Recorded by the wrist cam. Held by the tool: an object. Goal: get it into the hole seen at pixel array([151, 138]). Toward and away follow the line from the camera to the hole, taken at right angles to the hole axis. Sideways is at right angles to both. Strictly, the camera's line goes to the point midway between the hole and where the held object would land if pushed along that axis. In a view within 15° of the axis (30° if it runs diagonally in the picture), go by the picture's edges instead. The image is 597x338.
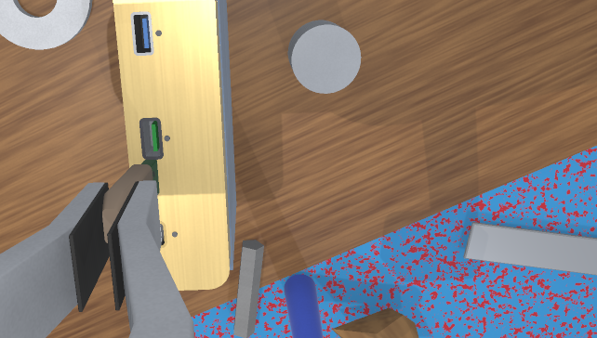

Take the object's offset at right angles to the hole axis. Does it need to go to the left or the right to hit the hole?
left
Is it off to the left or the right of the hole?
right
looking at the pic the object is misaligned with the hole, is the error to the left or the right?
to the right
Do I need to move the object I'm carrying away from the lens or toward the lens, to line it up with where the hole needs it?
I need to move it toward the lens.
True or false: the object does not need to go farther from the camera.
True
